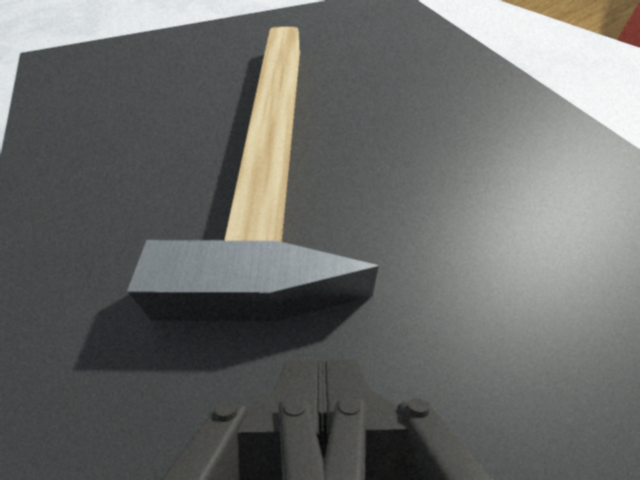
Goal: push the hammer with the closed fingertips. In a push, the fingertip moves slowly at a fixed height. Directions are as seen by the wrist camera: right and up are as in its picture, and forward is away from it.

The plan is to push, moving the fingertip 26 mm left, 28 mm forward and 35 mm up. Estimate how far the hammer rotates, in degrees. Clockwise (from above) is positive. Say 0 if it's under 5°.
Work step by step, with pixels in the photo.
The push goes from (322, 387) to (251, 260).
In the photo, it goes mostly up.
The center of mass is at (245, 251).
The push's line passes through the center of mass.
Pushing up, through the center of mass, slides it with almost no turn.
Answer: 0

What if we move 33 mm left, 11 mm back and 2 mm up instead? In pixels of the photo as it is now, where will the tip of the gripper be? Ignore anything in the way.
(196, 395)

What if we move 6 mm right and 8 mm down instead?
(341, 415)

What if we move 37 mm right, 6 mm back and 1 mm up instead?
(455, 391)
